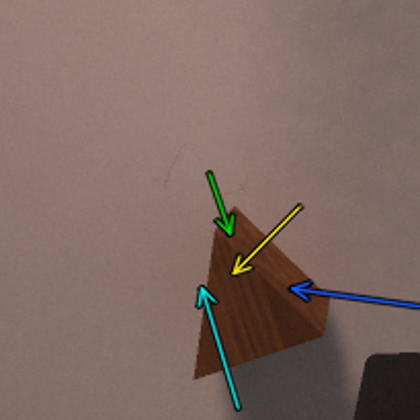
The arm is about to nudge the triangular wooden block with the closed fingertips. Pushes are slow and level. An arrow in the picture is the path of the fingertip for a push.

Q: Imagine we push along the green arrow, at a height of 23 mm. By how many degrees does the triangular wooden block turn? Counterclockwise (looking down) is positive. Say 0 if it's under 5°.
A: 0
